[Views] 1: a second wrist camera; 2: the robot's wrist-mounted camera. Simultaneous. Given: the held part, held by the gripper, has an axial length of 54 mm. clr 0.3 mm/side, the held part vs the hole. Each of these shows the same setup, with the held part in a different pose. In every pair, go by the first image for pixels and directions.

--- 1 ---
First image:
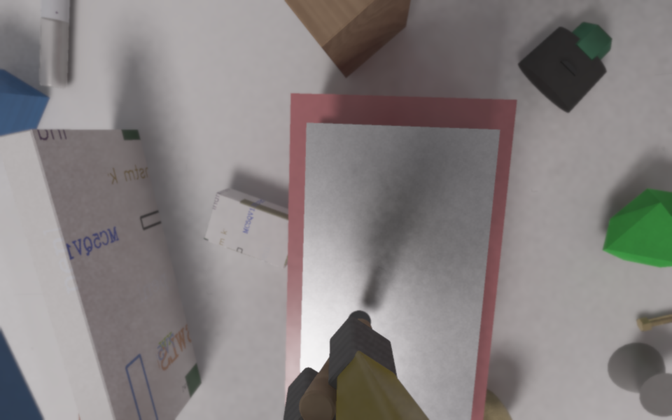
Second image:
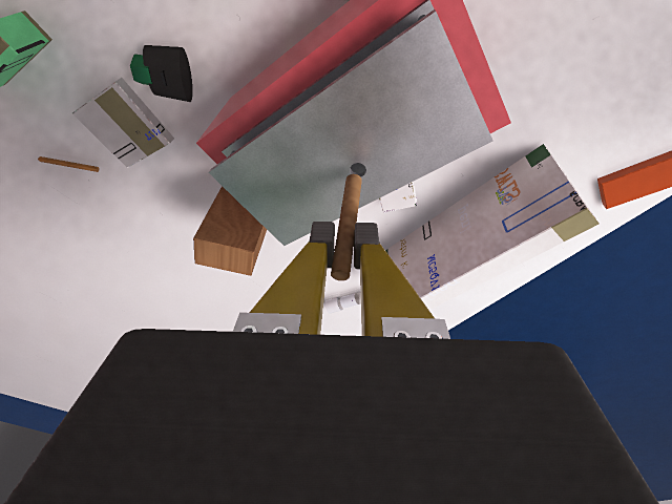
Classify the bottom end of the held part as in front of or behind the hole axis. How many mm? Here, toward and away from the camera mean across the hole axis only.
in front, 1.2 mm
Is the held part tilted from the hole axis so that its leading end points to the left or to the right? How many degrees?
right, 7.3 degrees
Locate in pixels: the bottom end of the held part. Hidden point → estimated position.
[361, 329]

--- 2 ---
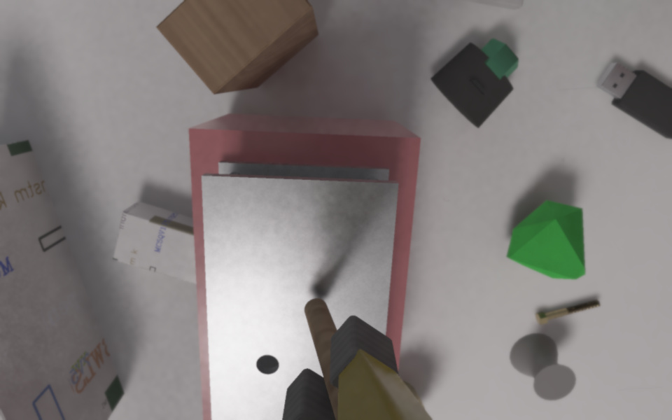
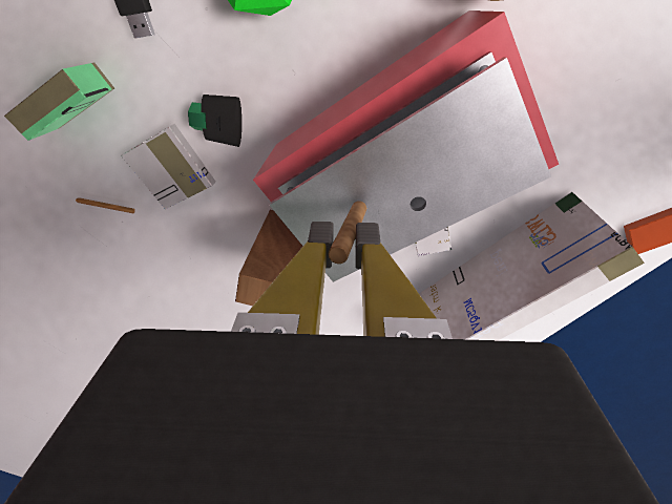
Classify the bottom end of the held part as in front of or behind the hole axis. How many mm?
in front, 26.1 mm
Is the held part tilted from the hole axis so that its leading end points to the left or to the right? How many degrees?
left, 10.5 degrees
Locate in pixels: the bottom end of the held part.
[315, 308]

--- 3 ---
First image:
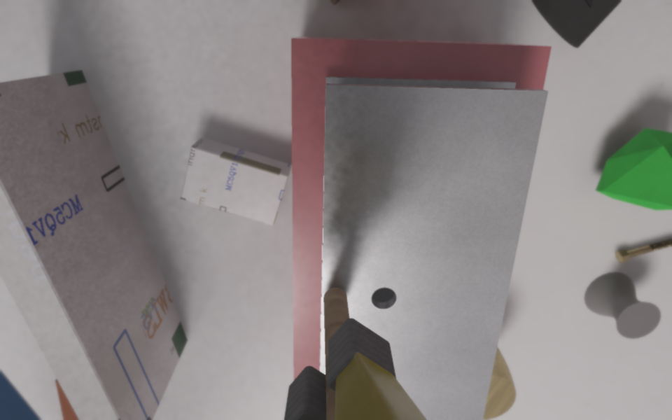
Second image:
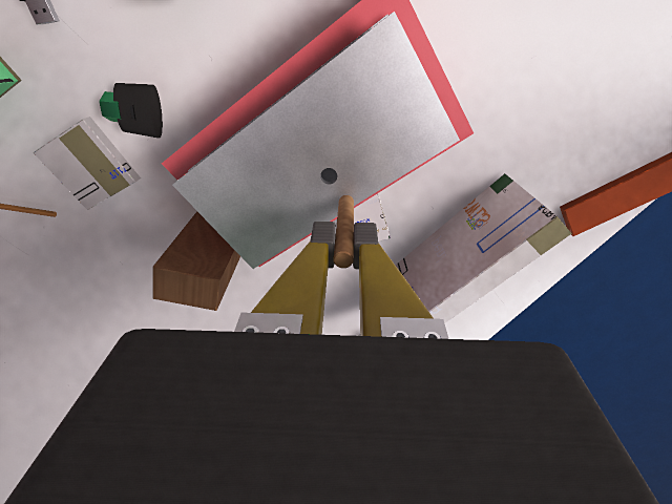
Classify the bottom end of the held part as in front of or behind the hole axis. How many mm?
in front, 2.8 mm
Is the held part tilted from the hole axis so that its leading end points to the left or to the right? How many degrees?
left, 1.2 degrees
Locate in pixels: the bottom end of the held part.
[335, 297]

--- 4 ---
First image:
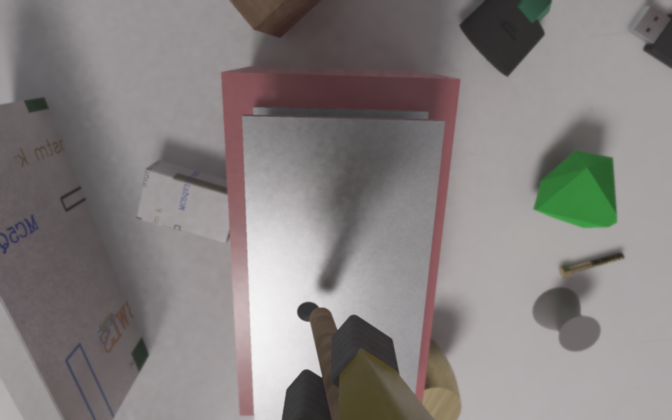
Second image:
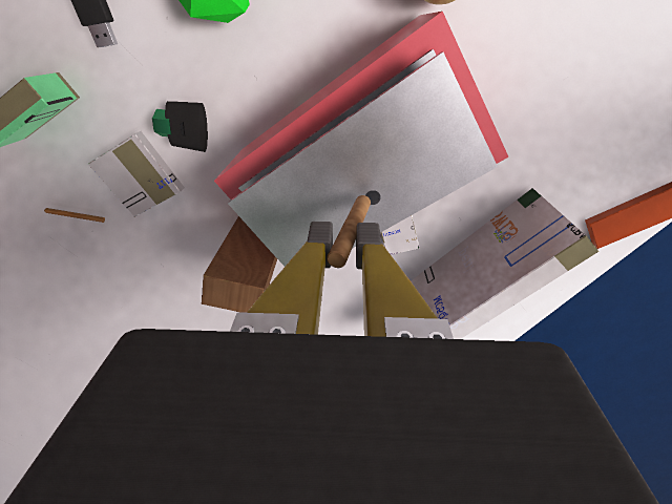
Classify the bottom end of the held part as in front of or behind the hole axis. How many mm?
in front, 3.4 mm
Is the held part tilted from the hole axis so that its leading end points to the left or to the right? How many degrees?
left, 6.5 degrees
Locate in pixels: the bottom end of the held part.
[320, 317]
